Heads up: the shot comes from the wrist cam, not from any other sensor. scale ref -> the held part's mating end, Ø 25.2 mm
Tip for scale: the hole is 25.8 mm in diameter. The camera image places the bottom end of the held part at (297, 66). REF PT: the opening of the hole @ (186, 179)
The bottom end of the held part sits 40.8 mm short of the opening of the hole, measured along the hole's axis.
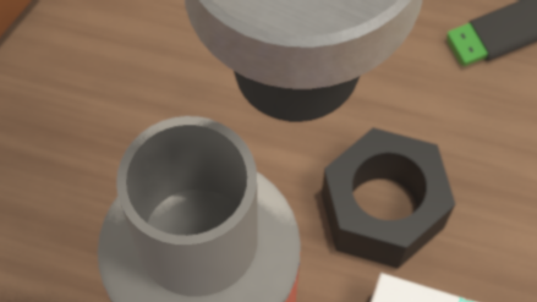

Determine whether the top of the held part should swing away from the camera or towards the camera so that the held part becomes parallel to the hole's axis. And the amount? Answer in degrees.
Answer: 0.0°
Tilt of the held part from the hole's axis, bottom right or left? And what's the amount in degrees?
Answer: 0.0°
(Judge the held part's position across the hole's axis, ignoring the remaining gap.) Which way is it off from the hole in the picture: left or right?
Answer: Right
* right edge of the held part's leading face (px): (360, 61)
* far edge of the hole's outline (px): (184, 124)
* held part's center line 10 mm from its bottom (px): (299, 30)
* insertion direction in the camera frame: [0.06, 0.28, 0.96]
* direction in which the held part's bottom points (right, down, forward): [0.06, 0.28, 0.96]
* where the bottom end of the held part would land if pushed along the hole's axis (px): (290, 174)
